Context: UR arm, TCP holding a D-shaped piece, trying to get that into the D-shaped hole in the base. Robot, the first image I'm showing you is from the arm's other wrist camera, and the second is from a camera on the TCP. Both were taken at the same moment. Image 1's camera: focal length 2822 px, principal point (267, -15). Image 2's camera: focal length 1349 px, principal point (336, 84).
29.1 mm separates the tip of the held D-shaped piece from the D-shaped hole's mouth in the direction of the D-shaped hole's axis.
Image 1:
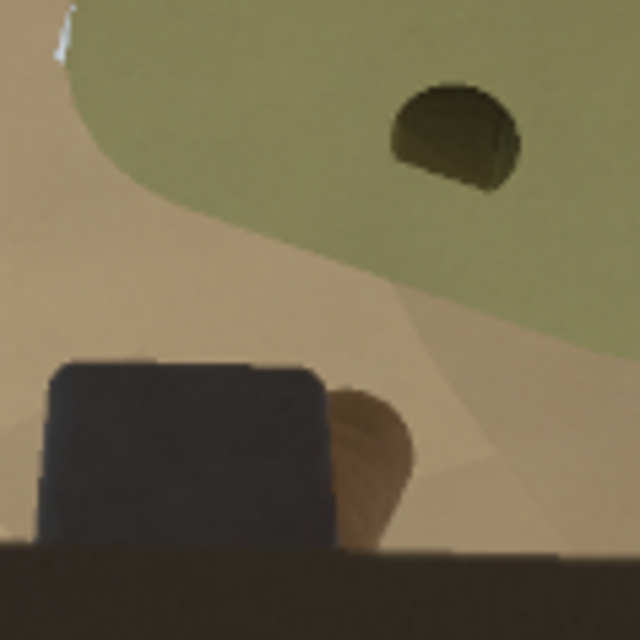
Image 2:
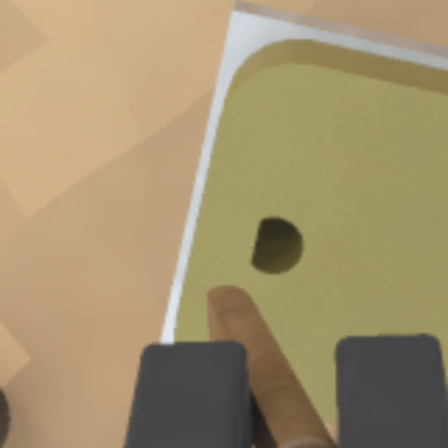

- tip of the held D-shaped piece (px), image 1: (349, 450)
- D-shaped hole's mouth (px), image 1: (455, 142)
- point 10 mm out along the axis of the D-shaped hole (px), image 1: (439, 217)
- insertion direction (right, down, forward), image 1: [0.15, -0.39, 0.91]
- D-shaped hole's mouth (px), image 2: (273, 245)
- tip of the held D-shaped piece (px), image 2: (224, 314)
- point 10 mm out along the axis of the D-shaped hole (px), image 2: (270, 273)
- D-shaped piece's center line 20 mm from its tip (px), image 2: (256, 379)
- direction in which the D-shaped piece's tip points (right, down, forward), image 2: [-0.23, -0.15, 0.96]
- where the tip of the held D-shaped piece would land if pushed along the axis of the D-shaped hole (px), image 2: (239, 228)
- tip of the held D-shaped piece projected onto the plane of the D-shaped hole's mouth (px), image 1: (409, 200)
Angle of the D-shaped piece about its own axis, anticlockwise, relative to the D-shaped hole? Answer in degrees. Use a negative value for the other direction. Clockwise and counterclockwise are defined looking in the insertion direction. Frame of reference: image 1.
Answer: 15
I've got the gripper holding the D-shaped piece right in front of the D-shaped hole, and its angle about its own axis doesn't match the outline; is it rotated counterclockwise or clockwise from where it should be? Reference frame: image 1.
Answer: It's rotated 15° counterclockwise from where it should be.
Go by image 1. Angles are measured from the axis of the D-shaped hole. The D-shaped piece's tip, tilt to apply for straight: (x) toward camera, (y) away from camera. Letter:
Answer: x
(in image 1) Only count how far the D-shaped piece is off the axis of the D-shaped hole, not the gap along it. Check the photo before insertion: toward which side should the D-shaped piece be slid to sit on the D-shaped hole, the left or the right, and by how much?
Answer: The right, 2 mm
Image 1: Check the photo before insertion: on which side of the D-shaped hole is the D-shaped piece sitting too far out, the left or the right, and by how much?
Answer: The left, 2 mm
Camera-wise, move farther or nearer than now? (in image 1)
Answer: Nearer
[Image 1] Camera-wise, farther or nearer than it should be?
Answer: Farther
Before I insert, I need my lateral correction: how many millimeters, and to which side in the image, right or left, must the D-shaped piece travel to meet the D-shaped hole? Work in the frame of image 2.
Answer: 5 mm, right
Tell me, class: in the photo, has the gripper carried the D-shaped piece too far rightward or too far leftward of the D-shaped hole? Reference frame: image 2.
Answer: It has carried it too far leftward.
